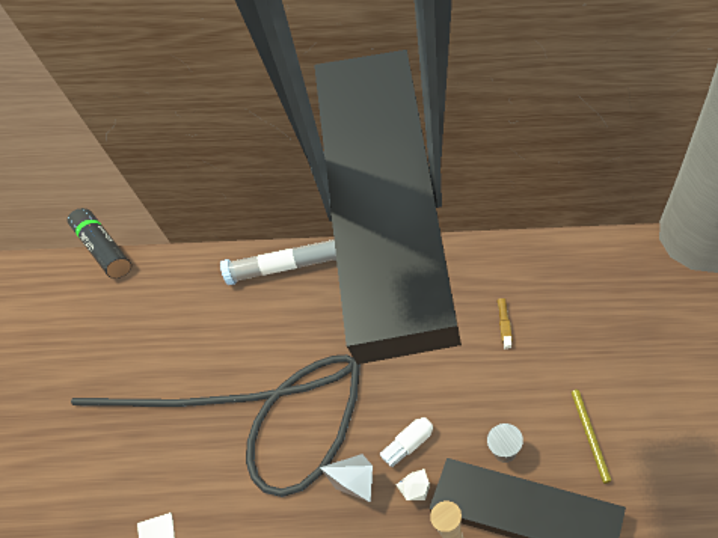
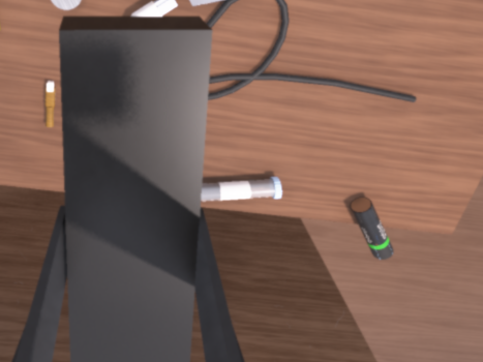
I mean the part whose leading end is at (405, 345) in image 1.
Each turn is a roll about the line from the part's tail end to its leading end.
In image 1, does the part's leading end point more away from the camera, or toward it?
Toward

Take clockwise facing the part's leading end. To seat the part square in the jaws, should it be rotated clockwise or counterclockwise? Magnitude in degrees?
4.4° clockwise

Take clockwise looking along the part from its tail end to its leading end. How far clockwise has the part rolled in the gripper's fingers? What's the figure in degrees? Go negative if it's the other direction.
4.4

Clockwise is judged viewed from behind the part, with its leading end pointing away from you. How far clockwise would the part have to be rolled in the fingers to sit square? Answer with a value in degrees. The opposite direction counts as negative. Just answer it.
-4.4

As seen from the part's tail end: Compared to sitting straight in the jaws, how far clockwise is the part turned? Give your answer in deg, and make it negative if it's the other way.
4.4
